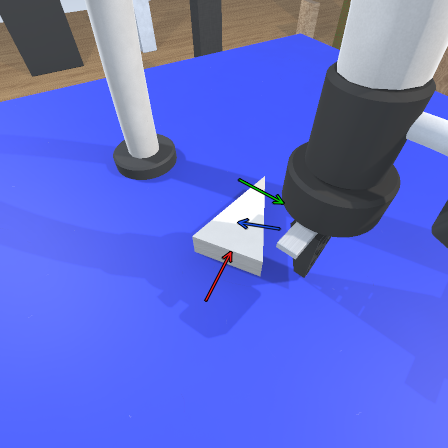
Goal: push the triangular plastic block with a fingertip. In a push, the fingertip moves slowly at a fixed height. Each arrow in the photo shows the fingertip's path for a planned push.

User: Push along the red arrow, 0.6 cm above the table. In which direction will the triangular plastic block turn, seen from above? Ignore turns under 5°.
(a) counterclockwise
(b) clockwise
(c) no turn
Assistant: c

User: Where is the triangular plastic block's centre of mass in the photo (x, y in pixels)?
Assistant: [240, 228]
